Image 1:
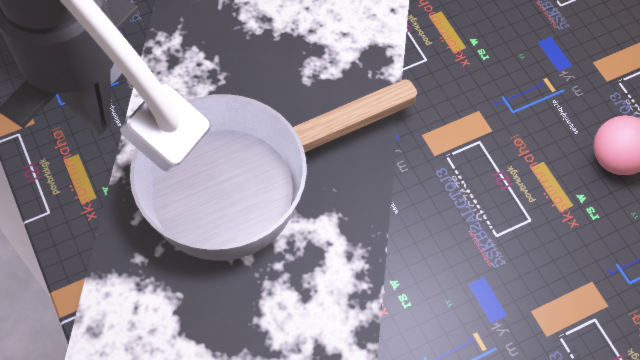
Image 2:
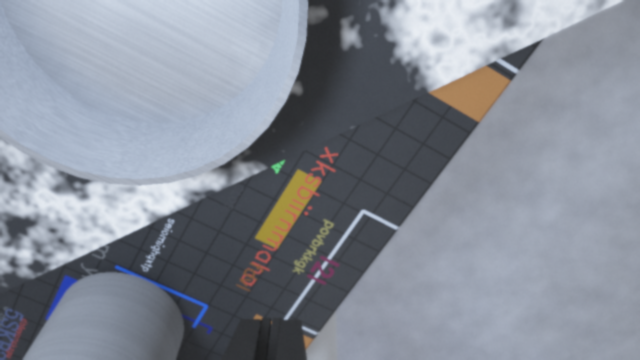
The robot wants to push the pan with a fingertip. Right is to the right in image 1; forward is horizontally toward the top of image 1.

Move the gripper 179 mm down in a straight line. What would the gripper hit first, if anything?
The pan
